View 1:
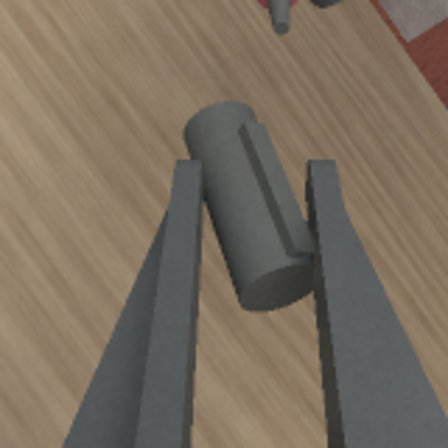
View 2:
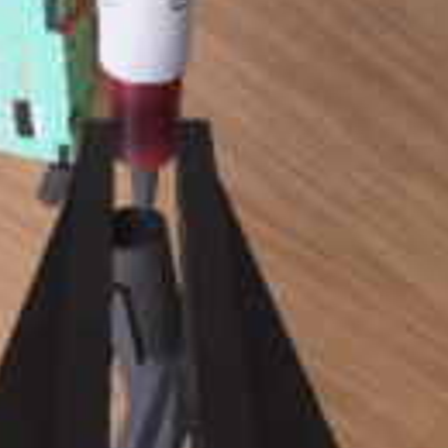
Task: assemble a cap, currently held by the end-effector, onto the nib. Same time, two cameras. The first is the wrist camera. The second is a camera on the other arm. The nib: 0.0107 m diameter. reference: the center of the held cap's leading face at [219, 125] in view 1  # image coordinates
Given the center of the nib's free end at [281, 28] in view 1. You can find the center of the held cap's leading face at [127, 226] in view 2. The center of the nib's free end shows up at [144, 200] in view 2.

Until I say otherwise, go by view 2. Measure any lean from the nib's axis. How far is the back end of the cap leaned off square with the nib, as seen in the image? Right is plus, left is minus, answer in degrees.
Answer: 10°
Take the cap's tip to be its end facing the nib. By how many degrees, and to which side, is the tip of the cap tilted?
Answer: 10° to the left
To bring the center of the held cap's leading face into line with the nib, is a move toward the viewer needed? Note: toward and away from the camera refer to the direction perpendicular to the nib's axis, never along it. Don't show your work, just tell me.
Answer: Yes
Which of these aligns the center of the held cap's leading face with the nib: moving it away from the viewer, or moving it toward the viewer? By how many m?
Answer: Toward, 0.0136 m
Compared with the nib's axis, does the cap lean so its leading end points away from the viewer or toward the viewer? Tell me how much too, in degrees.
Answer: Away, 12°
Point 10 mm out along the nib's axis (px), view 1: [284, 65]
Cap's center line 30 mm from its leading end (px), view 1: [271, 264]
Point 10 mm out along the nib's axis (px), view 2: [143, 247]
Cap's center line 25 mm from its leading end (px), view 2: [151, 338]
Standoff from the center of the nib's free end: 0.0192 m
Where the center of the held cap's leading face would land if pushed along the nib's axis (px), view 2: [127, 142]
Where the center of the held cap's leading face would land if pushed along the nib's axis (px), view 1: [218, 52]
